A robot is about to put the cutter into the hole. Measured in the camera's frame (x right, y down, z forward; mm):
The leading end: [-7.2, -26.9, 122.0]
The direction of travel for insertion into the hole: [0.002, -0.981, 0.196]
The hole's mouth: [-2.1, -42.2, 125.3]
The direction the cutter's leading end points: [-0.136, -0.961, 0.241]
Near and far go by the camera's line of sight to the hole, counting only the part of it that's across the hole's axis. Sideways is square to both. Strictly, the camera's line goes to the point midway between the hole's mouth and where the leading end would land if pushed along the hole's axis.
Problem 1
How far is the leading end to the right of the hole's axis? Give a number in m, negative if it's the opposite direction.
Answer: -0.0051
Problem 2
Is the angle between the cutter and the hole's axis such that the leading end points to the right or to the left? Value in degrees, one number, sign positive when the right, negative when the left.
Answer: -7.8
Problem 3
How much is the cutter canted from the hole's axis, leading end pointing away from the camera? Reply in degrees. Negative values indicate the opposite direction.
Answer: 3.1
